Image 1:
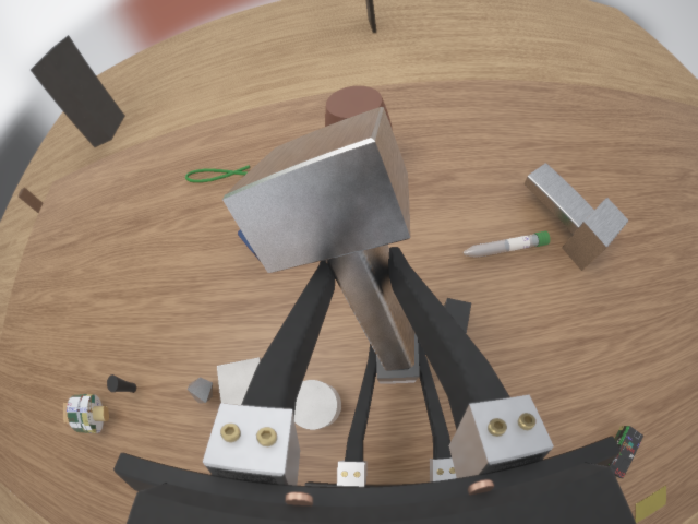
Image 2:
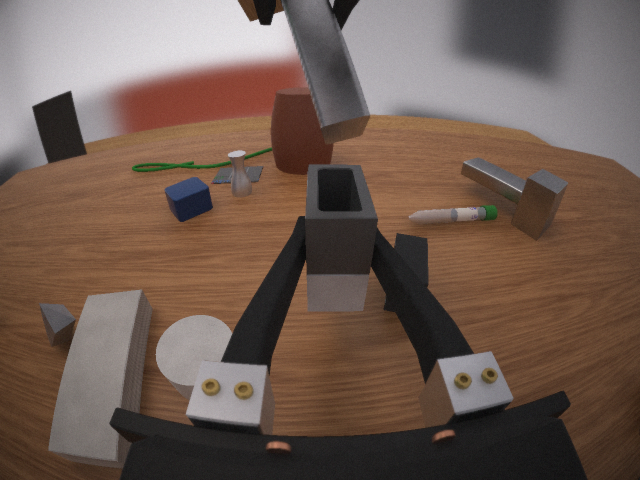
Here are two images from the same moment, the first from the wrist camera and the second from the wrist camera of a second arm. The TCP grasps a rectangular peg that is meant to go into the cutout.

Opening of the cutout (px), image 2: [337, 186]
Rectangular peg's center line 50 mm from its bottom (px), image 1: [371, 274]
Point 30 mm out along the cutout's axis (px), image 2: [340, 120]
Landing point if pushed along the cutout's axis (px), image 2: [341, 193]
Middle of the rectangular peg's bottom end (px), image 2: [344, 132]
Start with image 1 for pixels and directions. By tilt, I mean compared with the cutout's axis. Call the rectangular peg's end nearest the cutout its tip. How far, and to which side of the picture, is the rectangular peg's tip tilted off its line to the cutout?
15° to the right
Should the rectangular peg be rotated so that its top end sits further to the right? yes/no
yes
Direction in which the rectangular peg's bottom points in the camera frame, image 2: [0.27, 0.95, 0.13]
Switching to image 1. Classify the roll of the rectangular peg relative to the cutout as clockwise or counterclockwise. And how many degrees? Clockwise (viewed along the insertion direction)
Clockwise, 1 degree
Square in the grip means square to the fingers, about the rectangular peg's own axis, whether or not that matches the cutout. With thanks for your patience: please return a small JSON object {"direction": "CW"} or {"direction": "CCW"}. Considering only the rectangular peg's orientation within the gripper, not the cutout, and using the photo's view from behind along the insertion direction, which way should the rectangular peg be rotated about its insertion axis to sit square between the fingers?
{"direction": "CCW"}
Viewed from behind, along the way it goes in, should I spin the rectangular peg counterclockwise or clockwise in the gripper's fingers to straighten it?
counterclockwise
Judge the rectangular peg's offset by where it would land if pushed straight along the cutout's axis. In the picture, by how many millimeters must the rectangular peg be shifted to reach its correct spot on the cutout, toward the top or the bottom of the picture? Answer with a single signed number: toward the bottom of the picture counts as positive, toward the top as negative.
-6.1 mm
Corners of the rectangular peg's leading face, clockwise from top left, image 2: [320, 127], [371, 114], [361, 135], [325, 145]
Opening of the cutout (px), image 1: [397, 339]
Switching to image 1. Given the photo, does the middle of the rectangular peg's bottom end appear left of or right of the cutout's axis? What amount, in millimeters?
Right, 1.3 mm
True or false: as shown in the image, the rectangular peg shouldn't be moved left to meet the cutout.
False
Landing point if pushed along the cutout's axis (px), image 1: [399, 348]
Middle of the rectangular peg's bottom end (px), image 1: [400, 340]
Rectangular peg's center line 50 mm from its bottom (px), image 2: [310, 25]
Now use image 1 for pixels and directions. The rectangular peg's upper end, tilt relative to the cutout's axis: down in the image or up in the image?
Up
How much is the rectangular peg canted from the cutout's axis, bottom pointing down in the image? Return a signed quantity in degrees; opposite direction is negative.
28
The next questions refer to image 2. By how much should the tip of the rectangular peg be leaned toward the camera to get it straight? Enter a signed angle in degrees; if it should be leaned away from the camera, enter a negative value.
-27°
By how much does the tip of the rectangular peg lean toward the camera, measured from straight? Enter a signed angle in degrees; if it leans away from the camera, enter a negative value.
27°
